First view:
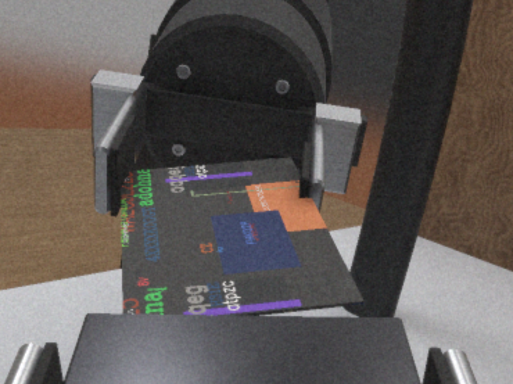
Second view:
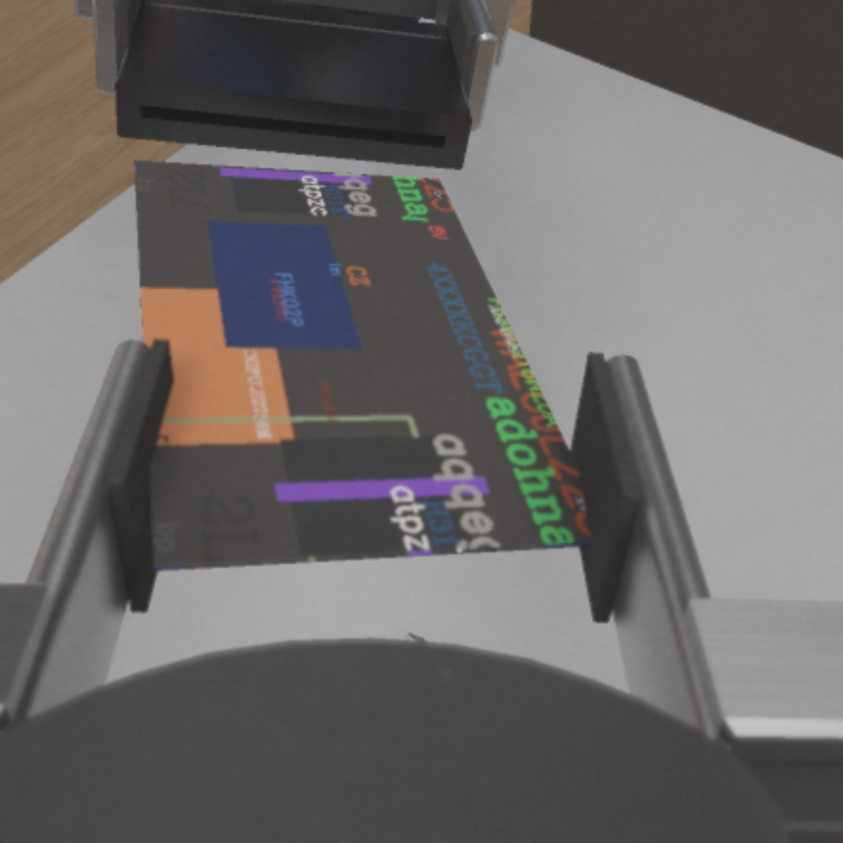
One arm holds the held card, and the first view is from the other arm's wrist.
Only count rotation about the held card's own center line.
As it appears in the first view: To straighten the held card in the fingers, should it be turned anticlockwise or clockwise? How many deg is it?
Clockwise, 9°
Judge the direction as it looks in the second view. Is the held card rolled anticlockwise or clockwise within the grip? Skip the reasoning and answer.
Clockwise
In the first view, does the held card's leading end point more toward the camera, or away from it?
Toward
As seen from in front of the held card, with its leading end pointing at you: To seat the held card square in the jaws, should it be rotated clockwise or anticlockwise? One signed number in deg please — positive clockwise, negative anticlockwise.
9
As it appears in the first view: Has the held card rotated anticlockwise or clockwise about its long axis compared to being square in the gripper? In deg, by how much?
Anticlockwise, 9°
